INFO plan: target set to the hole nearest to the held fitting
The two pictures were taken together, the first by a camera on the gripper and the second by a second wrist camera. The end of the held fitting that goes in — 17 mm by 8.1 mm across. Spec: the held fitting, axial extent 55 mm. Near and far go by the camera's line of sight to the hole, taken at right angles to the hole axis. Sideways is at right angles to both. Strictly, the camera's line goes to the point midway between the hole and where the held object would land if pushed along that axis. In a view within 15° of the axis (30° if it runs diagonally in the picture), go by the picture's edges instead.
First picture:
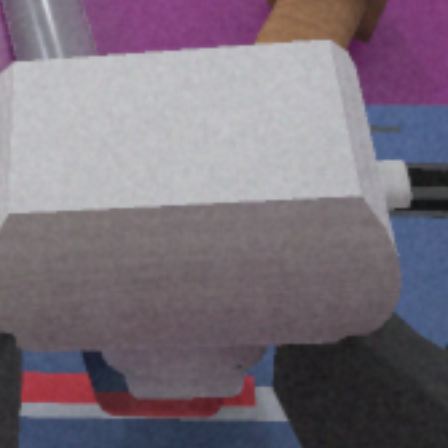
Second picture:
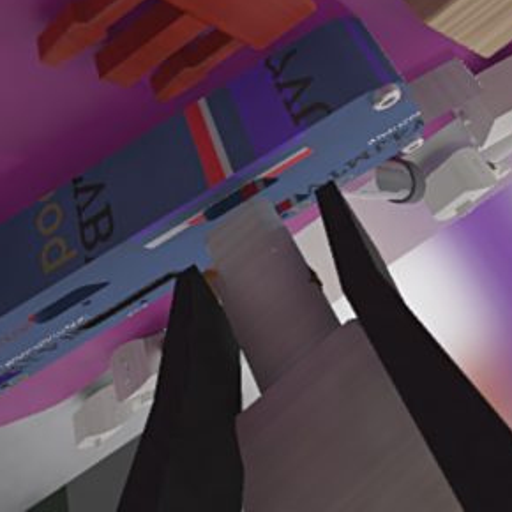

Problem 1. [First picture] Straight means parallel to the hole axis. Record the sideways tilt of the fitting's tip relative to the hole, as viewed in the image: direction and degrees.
Right, 7°
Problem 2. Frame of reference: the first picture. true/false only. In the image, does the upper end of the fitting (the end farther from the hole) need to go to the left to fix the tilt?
false
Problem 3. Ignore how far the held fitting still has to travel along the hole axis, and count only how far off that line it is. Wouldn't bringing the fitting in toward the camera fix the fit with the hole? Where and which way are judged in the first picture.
Yes
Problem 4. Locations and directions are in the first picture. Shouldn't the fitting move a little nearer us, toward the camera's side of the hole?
Yes
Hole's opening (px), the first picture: x=157, y=375
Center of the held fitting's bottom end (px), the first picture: x=183, y=366
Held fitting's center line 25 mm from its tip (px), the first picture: x=180, y=283
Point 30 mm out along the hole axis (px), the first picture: x=188, y=275
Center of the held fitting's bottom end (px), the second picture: x=232, y=219
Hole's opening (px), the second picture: x=237, y=197
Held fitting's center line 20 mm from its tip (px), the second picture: x=285, y=325
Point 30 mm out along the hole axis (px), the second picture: x=303, y=373
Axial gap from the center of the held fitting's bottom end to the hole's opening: 3 mm
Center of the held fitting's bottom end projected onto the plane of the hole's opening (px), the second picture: x=227, y=204
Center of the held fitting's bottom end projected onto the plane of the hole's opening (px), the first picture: x=180, y=374
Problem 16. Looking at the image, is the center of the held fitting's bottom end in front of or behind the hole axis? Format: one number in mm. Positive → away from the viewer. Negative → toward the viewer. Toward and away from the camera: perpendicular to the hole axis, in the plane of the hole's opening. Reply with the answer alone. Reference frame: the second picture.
+1
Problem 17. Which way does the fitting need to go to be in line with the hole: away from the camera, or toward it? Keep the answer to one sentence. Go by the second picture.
It needs to go toward the camera.
